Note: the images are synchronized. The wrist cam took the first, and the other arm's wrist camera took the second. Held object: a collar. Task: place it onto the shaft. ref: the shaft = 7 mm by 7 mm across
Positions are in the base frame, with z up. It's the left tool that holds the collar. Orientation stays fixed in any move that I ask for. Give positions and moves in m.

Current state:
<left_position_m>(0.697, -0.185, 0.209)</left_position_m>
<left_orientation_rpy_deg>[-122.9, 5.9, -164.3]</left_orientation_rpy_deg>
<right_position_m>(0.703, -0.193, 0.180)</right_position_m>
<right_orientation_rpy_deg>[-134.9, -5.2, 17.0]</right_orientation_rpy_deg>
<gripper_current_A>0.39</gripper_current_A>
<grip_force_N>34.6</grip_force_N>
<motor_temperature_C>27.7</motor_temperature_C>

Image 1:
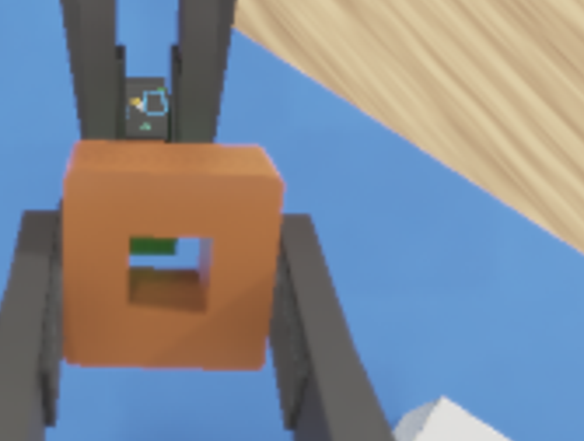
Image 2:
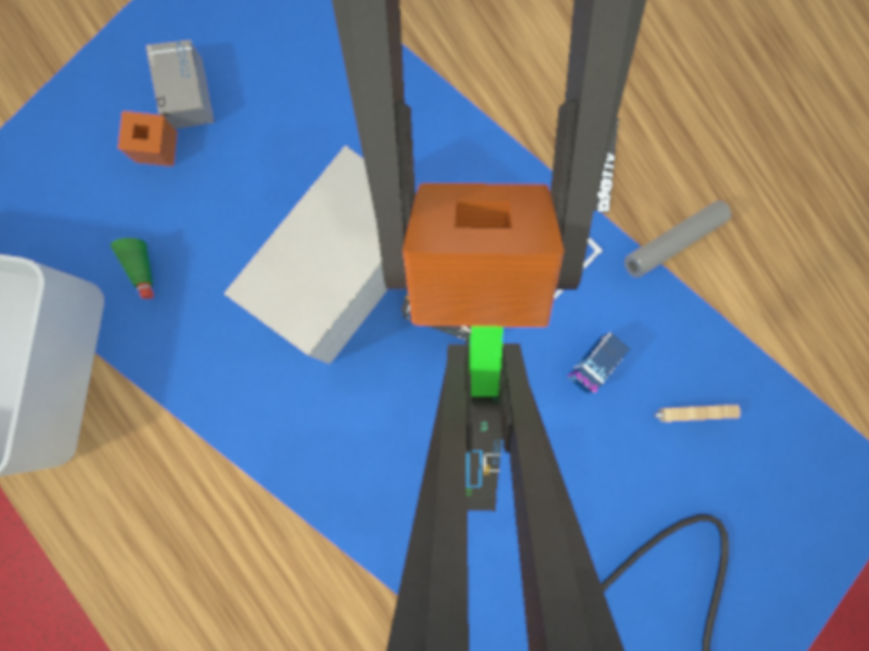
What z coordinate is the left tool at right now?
0.209 m

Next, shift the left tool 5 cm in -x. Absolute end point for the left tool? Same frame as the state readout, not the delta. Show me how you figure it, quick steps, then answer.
Now at (0.697, -0.185, 0.209)
Move by (-0.050, 0.000, 0.000)
x: 0.697 - 0.050 = 0.647
y: -0.185 + 0.000 = -0.185
z: 0.209 + 0.000 = 0.209
Final answer: (0.647, -0.185, 0.209)
